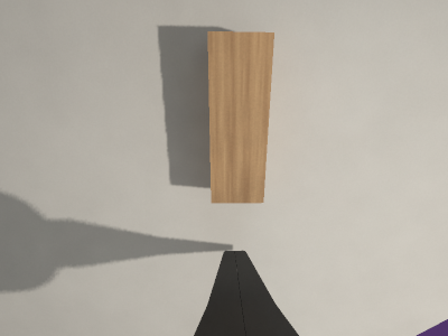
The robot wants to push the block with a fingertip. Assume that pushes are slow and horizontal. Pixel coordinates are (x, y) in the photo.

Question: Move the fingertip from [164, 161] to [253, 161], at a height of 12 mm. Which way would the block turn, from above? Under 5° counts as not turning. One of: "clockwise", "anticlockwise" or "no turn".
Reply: anticlockwise

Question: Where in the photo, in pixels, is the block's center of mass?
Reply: [237, 124]

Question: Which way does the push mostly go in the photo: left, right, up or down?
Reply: right
